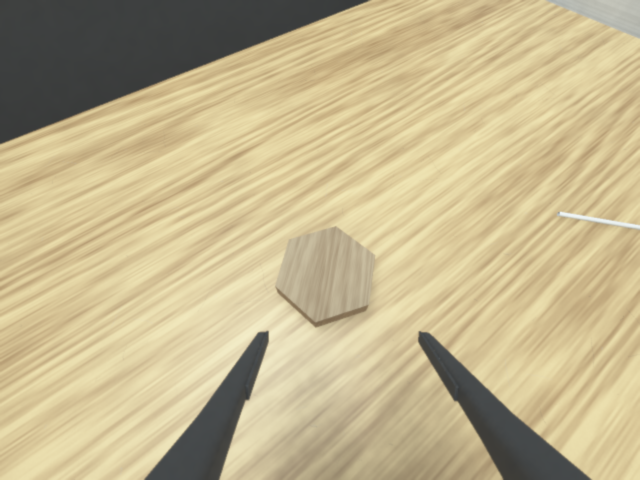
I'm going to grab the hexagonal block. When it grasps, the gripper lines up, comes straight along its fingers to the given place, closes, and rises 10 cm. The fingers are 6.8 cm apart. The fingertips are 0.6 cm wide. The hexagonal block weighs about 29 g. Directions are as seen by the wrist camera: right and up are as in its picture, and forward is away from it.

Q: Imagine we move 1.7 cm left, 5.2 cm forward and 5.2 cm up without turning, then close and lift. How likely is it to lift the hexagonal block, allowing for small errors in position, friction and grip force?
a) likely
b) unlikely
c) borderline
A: b
